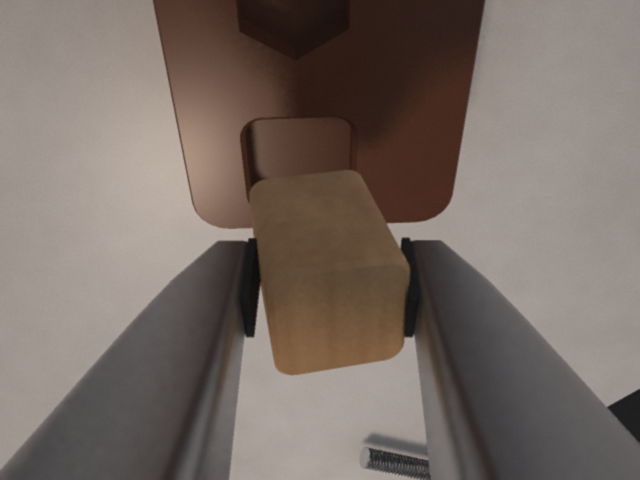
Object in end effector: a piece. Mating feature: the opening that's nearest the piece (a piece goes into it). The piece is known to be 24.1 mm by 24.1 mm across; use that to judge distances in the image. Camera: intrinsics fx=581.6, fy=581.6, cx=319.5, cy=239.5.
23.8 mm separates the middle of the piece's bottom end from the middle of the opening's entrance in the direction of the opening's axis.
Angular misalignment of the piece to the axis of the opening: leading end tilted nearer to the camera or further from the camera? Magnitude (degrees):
Further, 6.2°
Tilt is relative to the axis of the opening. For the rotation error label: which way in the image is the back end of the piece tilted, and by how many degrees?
Right, 8.9°
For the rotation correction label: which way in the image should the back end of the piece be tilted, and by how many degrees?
Left, 8.9°
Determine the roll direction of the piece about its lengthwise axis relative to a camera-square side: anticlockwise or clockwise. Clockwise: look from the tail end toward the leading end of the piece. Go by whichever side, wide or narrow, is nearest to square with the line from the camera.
Clockwise
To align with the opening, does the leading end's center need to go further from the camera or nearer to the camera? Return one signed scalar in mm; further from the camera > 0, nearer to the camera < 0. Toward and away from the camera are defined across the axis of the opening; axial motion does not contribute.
2
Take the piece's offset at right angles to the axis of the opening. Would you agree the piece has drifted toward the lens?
Yes
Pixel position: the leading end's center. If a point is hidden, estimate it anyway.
(307, 221)
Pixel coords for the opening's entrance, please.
(300, 167)
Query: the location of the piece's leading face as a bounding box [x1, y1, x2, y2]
[251, 170, 358, 269]
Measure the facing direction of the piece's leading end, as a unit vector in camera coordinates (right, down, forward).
[-0.19, -0.55, 0.81]
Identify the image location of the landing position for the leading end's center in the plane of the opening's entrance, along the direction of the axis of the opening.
(305, 161)
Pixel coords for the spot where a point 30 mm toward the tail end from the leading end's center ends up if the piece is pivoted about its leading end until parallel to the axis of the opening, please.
(311, 327)
